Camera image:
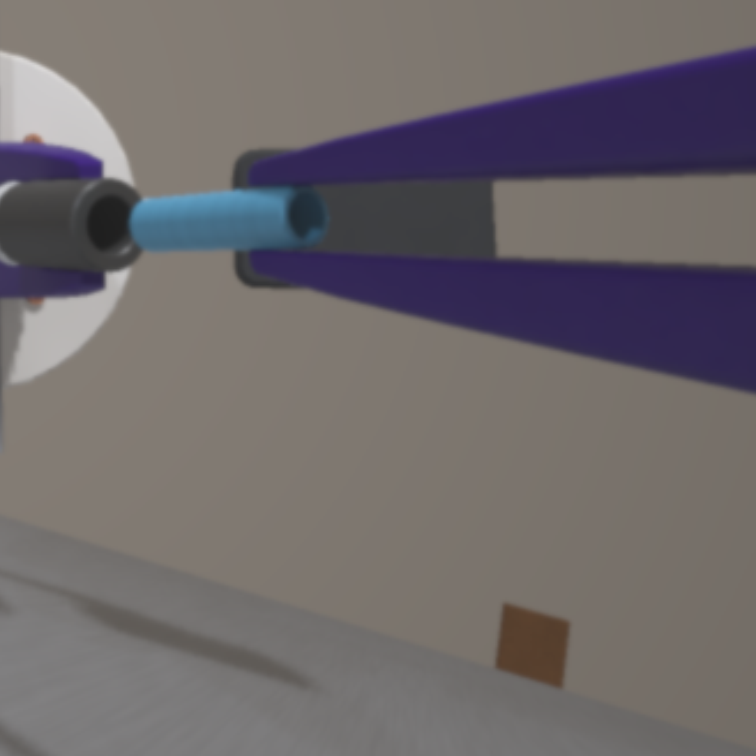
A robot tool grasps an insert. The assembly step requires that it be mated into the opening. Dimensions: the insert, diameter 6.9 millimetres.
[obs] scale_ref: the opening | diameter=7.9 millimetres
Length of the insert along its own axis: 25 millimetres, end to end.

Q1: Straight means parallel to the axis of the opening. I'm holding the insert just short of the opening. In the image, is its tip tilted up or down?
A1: Down
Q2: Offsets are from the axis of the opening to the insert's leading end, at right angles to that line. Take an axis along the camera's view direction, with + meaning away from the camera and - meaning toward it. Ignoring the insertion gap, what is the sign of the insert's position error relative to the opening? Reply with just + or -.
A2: +
